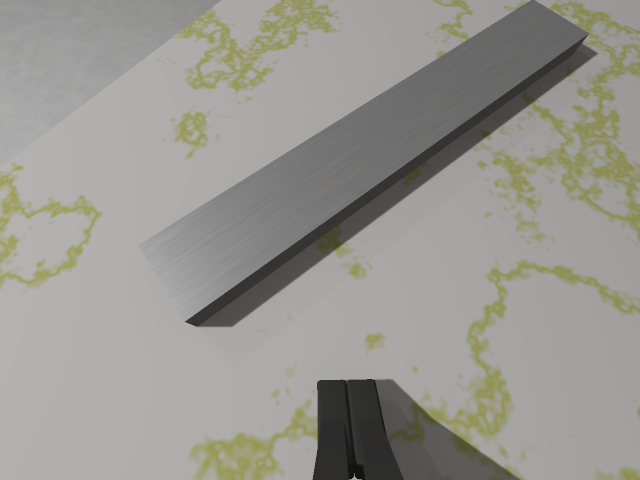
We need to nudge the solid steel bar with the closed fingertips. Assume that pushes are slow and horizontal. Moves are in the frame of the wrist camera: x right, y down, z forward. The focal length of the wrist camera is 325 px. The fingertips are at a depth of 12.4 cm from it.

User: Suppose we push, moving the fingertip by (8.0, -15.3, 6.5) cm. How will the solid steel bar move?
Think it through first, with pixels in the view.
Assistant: The push goes from (346, 386) to (474, 72).
In the view, it goes mostly up.
The center of mass is at (396, 132).
The push's line passes right of the center of mass.
Pushing up, right of the center of mass, turns it counterclockwise.
Answer: It slides, and turns counterclockwise by about 10° (seen from above).

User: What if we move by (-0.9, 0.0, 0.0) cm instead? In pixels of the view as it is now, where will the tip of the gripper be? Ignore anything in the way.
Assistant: (323, 387)
